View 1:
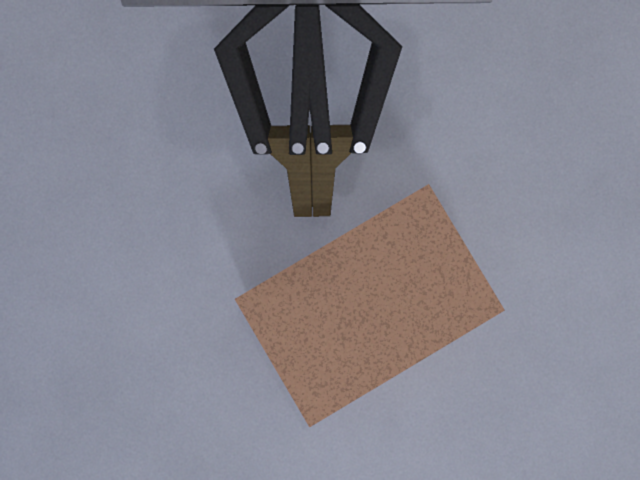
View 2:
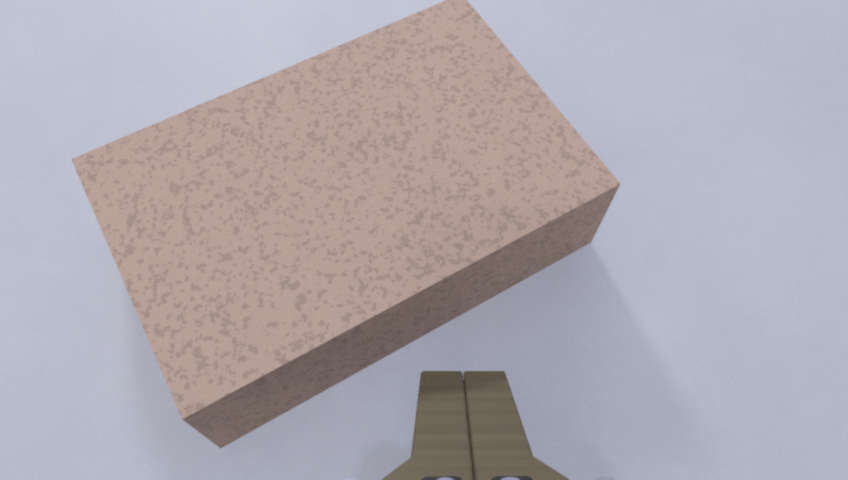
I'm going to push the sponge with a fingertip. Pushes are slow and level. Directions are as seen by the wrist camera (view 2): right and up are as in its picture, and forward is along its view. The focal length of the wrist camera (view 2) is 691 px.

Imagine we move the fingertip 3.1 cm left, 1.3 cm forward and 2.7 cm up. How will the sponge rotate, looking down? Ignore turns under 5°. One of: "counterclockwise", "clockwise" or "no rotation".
clockwise

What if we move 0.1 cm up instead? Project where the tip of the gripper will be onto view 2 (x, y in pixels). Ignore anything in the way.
(462, 397)

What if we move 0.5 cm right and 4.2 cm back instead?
(509, 468)
